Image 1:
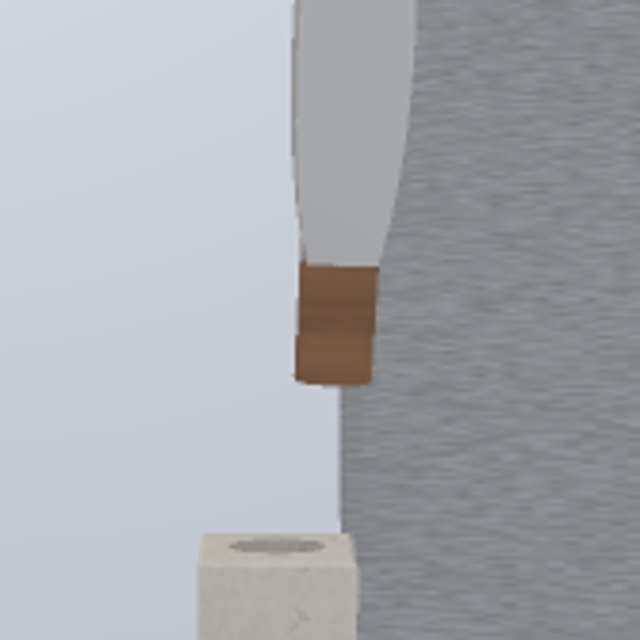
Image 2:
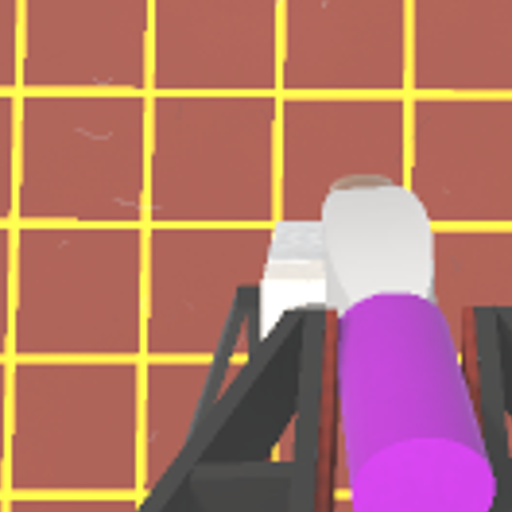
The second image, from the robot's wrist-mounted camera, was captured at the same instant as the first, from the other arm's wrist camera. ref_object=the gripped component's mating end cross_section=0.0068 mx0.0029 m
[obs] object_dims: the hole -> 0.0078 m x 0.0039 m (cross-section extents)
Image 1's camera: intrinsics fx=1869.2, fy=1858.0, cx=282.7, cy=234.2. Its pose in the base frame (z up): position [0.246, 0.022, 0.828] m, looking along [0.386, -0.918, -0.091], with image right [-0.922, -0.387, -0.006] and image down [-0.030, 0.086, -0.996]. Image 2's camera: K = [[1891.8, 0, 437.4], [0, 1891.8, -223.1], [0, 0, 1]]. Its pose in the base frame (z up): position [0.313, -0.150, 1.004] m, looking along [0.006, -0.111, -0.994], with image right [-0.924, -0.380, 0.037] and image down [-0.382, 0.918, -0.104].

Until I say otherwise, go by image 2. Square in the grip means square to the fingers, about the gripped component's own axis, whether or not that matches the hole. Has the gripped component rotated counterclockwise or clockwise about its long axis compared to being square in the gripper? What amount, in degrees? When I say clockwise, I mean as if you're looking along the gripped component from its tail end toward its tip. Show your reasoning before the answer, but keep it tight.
Across its tip, its midline runs from (330, 189) to (392, 184)
Square in the fingers, that would run from (329, 188) to (392, 186)
So it's rolled about 3° counterclockwise
=> 3° counterclockwise
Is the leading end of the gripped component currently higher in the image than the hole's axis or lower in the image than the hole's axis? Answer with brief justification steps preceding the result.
Tip at (361, 187), hole at (318, 320)
Gap along the axis ≈ 10.1 mm
Pushed straight in, it lands at (360, 173)
Its miss has a component of 146.1 px toward the top of the picture
Scale that way ≈ 9.14 px/mm
Offset = 146.1 / 9.14 = 16.0 mm
=> Higher
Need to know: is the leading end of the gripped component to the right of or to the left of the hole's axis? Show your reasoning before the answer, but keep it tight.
Tip at (361, 187), hole at (318, 320)
Gap along the axis ≈ 10.1 mm
Pushed straight in, it lands at (360, 173)
Its miss has a component of 42.1 px right
Scale that way ≈ 9.02 px/mm
Offset = 42.1 / 9.02 = 4.7 mm
=> Right
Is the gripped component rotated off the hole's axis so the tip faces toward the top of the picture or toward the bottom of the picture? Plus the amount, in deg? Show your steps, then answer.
Tip at (361, 187)
50 mm back along its center line: (393, 342)
If it were straight, that would be at (364, 280)
The difference has a component of 62.8 px toward the bottom of the picture
At about 12.75 px/mm, that's 62.8 / 12.75 = 4.9 mm
Its tail end leans asin(4.9 / 50) = 6° that way, so its tip points toward the top of the picture
=> 6° up
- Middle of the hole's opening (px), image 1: (277, 546)
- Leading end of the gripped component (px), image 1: (332, 381)
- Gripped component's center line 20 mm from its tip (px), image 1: (345, 157)
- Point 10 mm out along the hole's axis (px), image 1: (277, 423)
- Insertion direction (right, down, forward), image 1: [0.00, 0.99, 0.13]
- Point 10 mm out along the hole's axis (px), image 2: (316, 340)
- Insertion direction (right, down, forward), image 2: [-0.05, 0.07, 1.00]
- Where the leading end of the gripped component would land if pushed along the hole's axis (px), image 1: (332, 493)
